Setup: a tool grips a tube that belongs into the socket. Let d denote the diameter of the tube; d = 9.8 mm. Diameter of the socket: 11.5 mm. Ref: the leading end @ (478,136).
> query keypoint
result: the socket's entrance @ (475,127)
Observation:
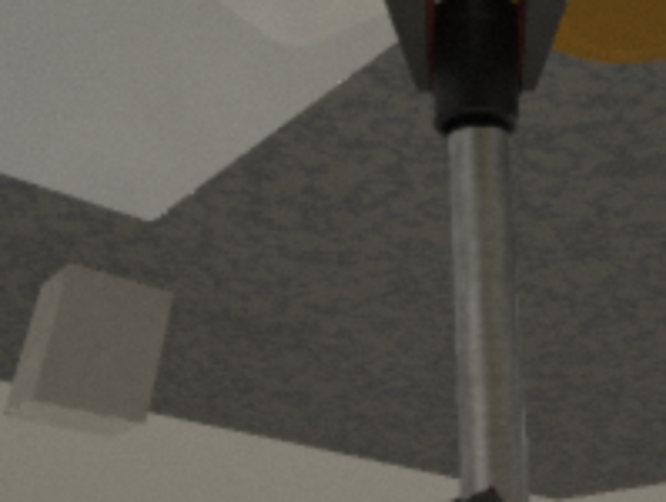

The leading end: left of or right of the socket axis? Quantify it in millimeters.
Right, 0.5 mm
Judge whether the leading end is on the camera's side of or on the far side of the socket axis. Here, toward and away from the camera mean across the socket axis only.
Camera's side
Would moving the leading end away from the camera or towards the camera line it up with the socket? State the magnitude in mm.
Away, 2.4 mm
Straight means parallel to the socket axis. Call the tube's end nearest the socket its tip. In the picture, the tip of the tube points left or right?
left
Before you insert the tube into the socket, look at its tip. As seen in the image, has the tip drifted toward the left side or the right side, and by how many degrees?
The left side, 2.6 degrees
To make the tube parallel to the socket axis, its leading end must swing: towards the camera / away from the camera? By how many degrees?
Away, 5.6°
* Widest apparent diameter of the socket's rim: 68 px
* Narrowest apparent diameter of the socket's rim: 28 px
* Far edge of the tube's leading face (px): (478,145)
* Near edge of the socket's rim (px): (475,112)
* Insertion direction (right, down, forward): [0.02, -0.89, 0.45]
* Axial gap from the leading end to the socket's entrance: 2.7 mm
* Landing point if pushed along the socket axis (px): (478,121)
